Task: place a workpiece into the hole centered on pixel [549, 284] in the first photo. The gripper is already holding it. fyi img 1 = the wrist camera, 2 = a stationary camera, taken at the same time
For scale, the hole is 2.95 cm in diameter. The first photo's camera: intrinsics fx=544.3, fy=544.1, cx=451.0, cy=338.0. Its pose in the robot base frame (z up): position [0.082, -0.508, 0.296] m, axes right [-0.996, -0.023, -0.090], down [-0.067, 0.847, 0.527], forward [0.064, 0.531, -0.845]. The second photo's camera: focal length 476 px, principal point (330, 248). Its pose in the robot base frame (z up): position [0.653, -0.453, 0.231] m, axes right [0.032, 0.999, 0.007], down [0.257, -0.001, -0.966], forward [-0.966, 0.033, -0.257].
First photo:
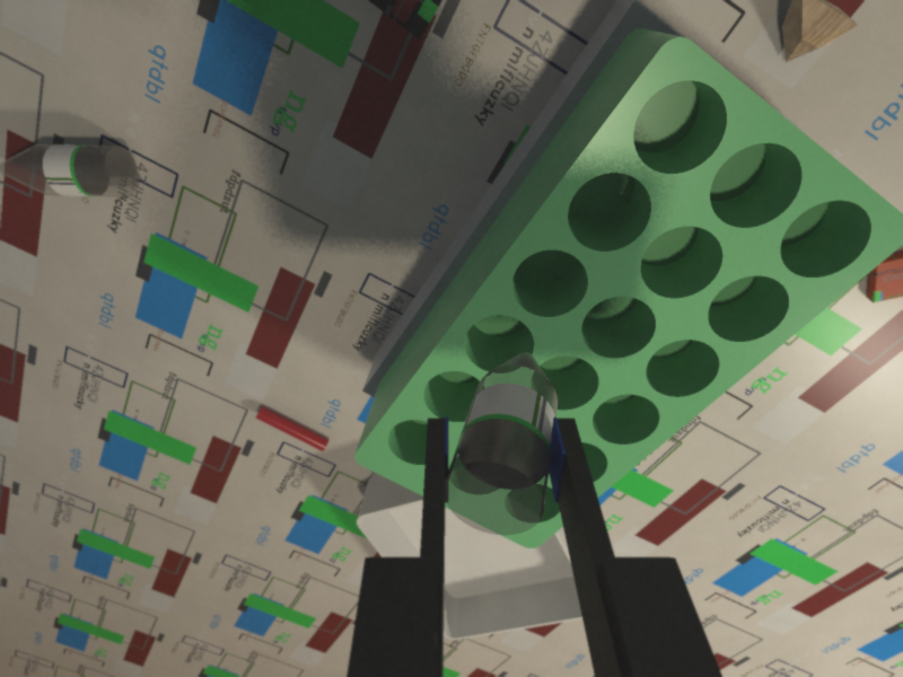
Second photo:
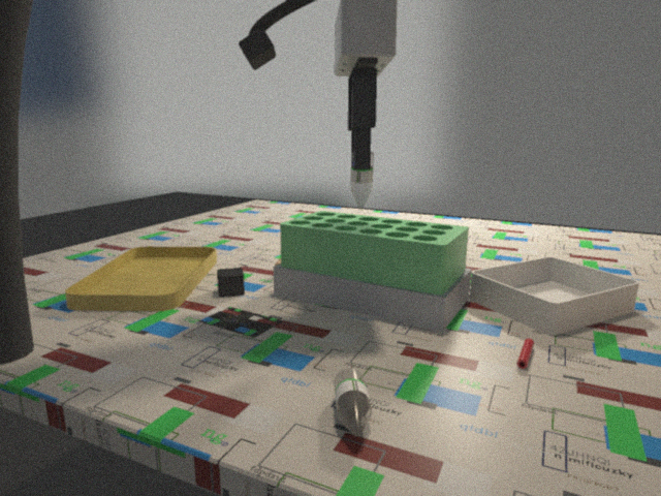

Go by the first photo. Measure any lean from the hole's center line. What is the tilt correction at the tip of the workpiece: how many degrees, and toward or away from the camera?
2° toward the camera
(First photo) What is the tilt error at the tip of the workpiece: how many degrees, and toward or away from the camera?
2° away from the camera
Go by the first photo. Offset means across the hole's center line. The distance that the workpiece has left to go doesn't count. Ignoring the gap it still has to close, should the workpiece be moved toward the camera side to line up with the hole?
Yes
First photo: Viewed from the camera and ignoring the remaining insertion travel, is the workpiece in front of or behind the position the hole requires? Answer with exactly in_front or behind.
behind
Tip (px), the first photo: (525, 359)
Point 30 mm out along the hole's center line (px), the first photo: (555, 322)
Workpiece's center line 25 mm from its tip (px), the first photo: (515, 400)
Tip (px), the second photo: (360, 207)
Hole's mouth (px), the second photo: (346, 228)
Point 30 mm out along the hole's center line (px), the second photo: (346, 205)
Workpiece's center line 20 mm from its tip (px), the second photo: (361, 191)
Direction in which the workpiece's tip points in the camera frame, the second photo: [-0.01, 0.92, 0.40]
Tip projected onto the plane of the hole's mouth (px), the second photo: (360, 229)
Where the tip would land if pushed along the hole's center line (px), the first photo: (523, 321)
